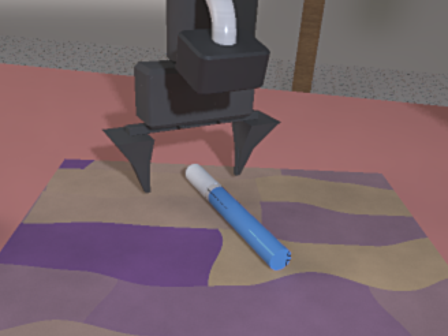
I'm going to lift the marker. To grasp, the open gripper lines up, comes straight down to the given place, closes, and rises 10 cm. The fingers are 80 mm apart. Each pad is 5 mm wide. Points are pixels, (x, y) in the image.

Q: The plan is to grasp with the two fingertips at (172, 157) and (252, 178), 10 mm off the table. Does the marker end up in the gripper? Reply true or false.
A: false
